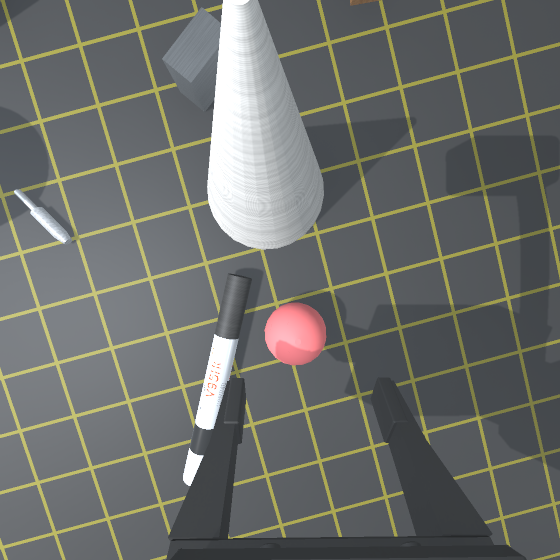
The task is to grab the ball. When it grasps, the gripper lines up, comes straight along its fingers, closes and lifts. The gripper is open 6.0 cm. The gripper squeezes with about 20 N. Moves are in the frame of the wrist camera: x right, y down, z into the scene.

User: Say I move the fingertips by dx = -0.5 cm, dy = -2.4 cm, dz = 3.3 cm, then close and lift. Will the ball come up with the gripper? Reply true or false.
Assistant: true
